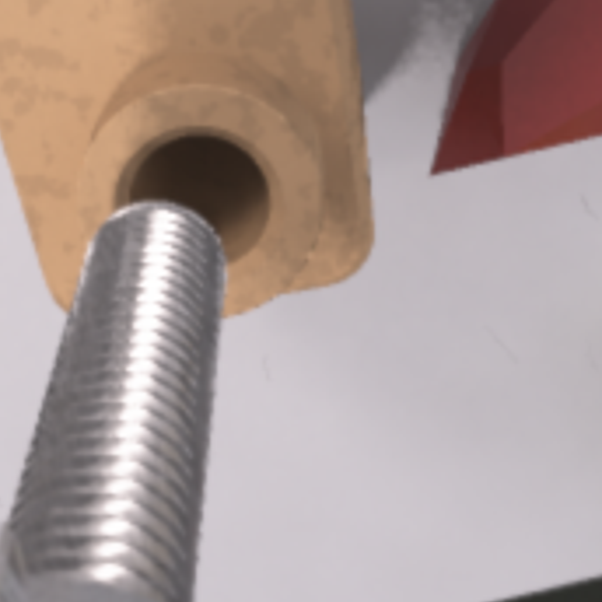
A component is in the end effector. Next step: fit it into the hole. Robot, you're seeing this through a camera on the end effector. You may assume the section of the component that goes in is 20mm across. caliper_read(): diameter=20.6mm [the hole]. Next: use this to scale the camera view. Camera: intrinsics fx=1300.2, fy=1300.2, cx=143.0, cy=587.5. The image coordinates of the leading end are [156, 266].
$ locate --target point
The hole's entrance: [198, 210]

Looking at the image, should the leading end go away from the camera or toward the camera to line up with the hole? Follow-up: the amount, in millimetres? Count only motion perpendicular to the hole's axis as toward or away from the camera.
Toward, 3 mm

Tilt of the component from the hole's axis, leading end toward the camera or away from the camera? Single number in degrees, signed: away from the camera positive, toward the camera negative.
0

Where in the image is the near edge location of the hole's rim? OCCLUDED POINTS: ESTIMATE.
[211, 141]

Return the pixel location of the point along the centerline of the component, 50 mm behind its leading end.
[115, 474]

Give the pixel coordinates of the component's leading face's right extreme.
[221, 277]

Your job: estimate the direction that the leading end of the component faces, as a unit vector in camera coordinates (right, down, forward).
[0.10, -0.64, 0.76]

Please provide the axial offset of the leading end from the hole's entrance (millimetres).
13 mm

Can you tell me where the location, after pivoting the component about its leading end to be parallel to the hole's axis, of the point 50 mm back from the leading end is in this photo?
[115, 477]

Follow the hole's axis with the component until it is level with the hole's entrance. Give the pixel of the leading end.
[165, 224]
